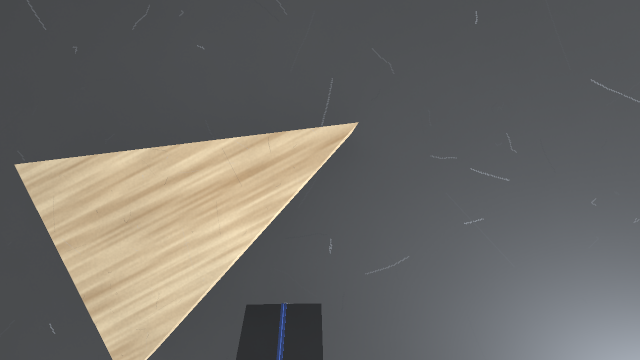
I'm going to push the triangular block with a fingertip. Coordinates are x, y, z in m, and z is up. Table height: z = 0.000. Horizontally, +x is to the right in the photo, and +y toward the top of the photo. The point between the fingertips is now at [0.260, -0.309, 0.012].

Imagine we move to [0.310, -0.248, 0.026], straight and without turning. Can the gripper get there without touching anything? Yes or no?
Yes

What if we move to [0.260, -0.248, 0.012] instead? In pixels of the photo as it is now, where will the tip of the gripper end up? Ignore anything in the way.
[285, 138]

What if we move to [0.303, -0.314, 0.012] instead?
[410, 332]

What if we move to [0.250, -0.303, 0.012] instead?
[254, 300]

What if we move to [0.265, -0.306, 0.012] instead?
[299, 308]

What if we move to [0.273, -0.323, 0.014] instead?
[322, 359]
